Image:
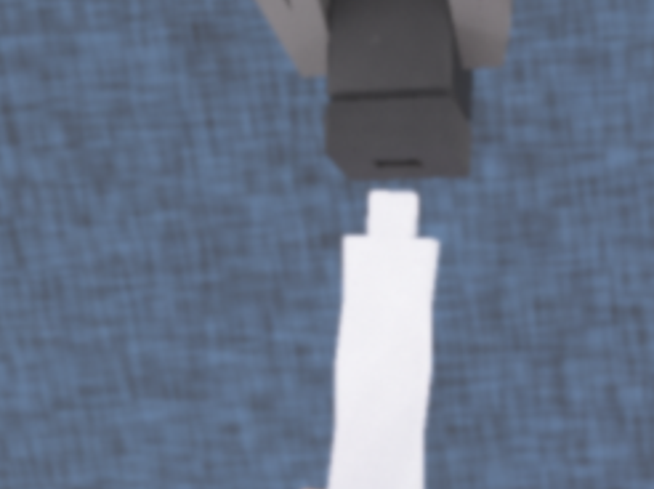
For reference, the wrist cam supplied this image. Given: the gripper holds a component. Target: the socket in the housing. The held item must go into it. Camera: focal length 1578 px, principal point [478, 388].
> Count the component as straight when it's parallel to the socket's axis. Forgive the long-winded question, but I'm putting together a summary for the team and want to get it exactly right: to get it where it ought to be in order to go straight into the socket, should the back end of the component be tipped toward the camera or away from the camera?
Toward
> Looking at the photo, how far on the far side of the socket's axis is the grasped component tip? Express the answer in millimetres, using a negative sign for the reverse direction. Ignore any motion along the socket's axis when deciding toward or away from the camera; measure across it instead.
-16.8
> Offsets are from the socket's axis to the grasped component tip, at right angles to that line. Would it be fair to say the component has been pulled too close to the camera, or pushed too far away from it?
pulled
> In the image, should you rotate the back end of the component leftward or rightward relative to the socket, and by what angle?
Rightward, 2°
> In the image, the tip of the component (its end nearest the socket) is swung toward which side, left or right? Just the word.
right
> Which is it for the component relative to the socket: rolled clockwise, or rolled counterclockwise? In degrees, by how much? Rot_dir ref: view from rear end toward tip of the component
Unclear from this view: somewhere between 20 degrees clockwise and 9 degrees counterclockwise. A closer look or another angle would help.
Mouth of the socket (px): [398, 164]
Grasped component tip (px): [394, 193]
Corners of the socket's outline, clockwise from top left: [373, 161], [417, 160], [423, 167], [380, 168]
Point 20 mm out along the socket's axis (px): [393, 333]
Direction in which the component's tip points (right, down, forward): [0.06, -1.00, 0.00]
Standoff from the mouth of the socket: 8.1 mm
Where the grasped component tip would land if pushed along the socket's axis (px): [396, 119]
